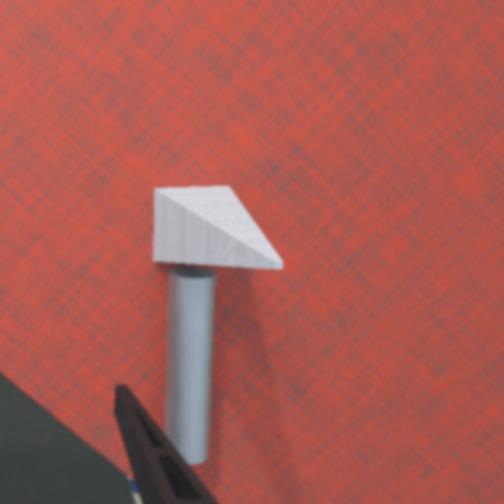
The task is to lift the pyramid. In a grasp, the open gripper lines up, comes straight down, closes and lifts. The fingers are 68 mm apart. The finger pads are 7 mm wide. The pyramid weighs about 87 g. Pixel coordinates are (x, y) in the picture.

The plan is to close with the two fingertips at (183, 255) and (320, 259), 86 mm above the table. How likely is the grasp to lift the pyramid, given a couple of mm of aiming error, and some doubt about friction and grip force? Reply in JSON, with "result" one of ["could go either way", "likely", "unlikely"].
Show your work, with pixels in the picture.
Way in: clear.
The fingers overlap it by 24 mm from their tips.
Width at the pads: 13 mm
Once gripped, the pads press on it about 10° from head-on.
Weight: about 87 g
Center of mass: (207, 231), 2 mm horizontally from the middle of where it's gripped
The pads can hold that.
Answer: {"result": "likely"}
